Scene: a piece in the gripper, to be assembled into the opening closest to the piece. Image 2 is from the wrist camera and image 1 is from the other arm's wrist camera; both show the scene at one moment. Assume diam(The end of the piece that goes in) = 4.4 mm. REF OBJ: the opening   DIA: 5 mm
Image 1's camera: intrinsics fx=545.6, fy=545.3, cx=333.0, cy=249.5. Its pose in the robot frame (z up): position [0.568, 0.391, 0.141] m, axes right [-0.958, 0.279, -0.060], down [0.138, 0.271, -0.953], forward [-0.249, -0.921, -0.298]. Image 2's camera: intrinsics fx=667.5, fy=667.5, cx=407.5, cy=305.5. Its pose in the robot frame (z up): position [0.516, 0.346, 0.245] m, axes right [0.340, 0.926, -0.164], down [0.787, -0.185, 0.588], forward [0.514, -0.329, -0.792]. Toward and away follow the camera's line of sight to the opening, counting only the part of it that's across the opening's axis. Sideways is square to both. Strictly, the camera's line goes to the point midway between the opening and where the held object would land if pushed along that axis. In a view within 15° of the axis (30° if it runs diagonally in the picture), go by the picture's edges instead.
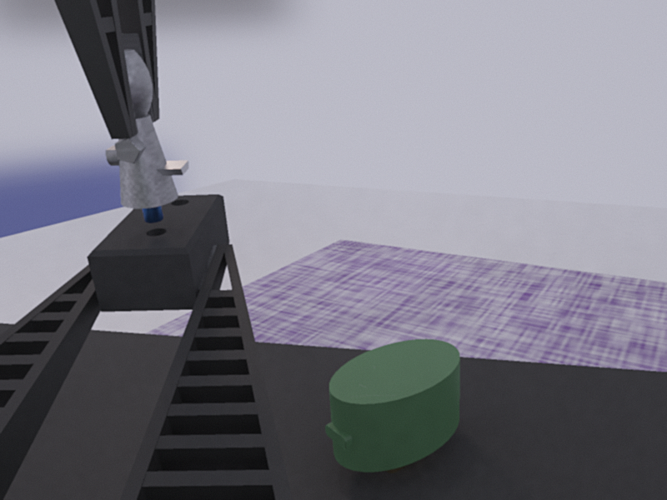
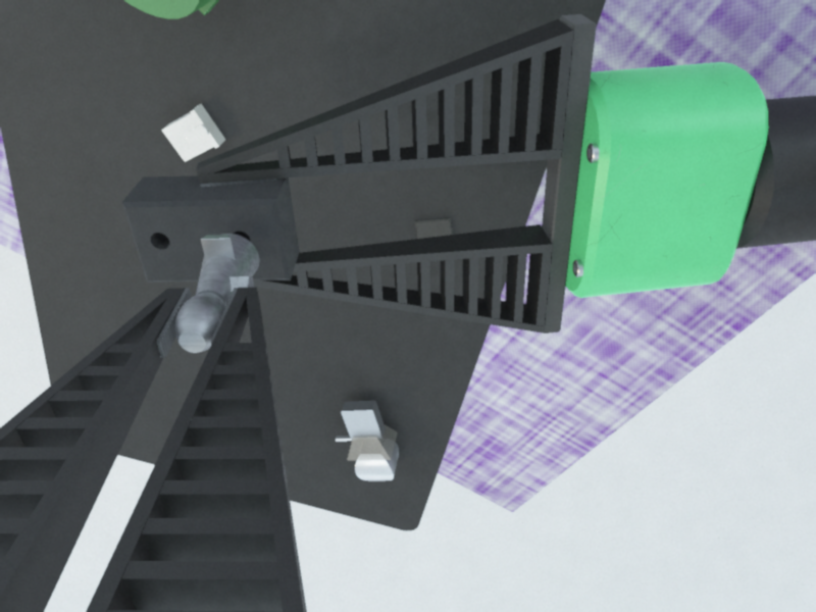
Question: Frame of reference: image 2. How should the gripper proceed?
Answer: It's lined up and straight, so slide it straight in.
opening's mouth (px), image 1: (156,232)
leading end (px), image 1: (154,219)
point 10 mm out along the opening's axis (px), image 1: (149,193)
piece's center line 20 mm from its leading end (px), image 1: (138,138)
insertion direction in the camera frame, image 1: [0.04, 0.90, 0.43]
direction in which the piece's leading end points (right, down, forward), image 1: [0.04, 0.90, 0.43]
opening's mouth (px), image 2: (240,239)
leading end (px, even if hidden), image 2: (237,246)
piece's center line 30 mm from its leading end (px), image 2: (204,316)
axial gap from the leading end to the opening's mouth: 3 mm
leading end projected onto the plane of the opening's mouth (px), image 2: (240,239)
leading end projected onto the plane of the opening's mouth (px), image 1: (156,232)
